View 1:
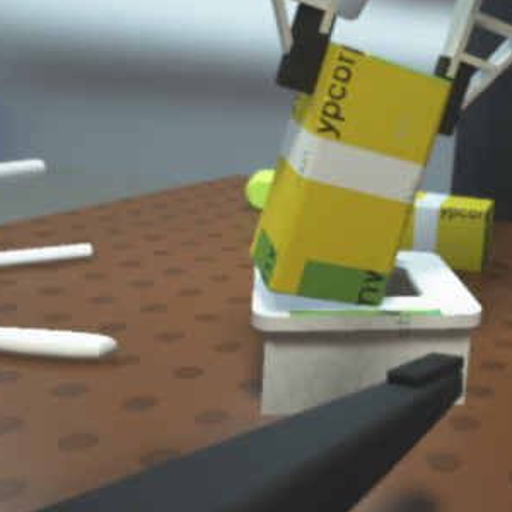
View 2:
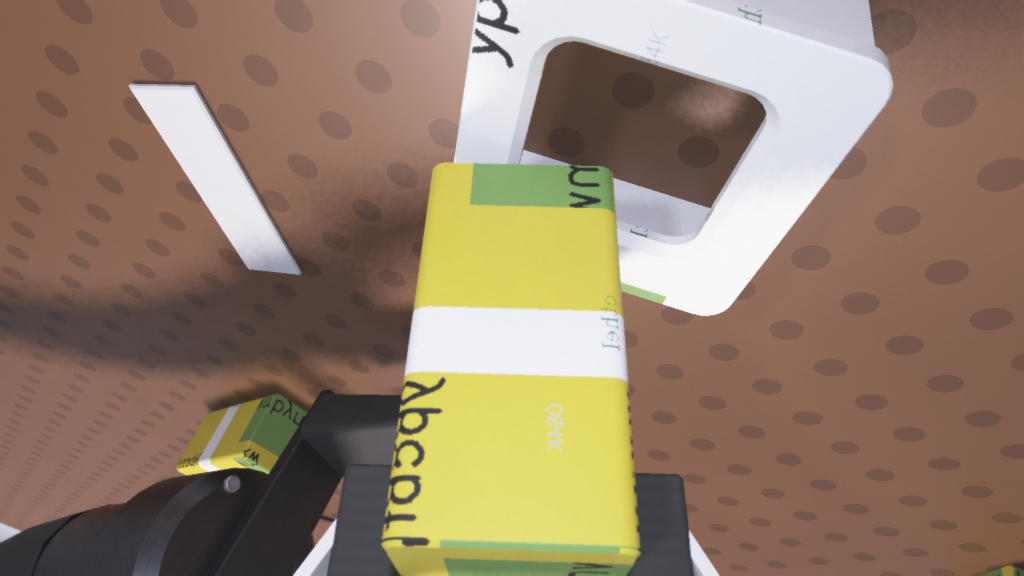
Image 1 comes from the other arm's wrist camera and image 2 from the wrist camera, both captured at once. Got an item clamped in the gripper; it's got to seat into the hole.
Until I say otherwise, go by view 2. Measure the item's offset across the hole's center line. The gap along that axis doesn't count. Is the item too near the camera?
No
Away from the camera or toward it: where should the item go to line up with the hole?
Toward it
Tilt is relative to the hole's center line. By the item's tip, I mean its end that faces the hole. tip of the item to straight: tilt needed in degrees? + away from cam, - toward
+2°
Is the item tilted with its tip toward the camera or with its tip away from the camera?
It's tilted 2° with its tip toward the camera.
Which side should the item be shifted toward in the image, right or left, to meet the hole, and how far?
Right, 15.4 mm
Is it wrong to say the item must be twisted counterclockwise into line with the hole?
Yes
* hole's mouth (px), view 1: [358, 275]
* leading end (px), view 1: [313, 279]
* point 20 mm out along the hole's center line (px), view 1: [362, 212]
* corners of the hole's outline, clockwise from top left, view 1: [294, 259], [406, 260], [428, 294], [299, 294]
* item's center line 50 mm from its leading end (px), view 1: [367, 108]
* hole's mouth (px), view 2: [626, 162]
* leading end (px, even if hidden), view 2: [521, 221]
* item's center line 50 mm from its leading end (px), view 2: [513, 478]
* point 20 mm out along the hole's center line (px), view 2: [608, 245]
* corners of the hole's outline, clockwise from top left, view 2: [549, 39], [779, 111], [687, 258], [508, 202]
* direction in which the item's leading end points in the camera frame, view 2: [0.03, -0.82, 0.57]
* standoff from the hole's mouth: 4.3 mm
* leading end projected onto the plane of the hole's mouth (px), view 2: [526, 206]
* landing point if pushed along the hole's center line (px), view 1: [312, 294]
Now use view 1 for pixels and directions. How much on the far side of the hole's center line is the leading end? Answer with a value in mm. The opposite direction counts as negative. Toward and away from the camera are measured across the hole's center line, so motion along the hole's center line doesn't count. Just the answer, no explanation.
-19.3
